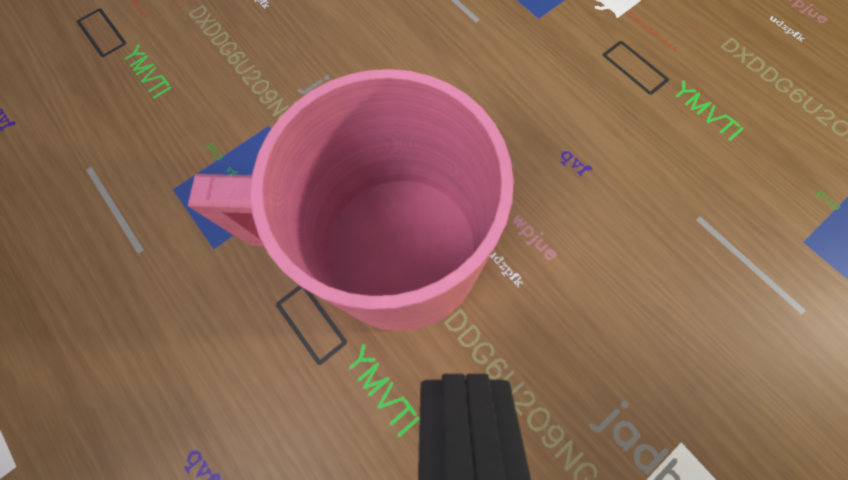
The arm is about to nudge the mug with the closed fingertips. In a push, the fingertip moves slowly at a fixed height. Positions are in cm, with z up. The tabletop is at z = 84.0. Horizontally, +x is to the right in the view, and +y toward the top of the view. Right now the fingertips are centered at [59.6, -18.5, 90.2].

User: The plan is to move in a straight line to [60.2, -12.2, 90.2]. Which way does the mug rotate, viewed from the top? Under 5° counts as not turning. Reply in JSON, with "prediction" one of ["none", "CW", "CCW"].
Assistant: {"prediction": "CCW"}

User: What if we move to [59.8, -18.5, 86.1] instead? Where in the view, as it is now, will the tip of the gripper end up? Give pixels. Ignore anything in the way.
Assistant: [461, 385]

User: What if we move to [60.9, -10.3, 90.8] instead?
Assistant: [495, 144]

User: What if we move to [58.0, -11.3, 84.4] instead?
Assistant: [417, 229]

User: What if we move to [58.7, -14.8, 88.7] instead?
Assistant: [433, 282]

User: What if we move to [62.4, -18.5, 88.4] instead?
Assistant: [539, 389]

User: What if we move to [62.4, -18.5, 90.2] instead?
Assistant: [557, 393]
